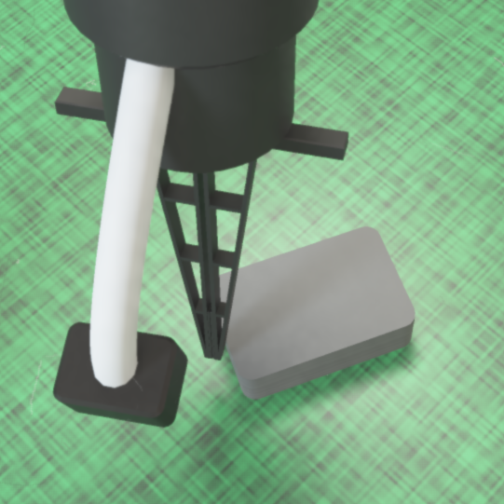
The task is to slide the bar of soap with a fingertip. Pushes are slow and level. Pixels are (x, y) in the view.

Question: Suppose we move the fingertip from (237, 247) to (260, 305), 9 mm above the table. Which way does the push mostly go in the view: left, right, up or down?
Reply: down

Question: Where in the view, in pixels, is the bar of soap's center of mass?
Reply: (311, 311)

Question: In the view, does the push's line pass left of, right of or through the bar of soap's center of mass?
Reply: Left of it

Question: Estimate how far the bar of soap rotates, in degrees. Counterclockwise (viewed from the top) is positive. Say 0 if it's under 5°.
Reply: 16
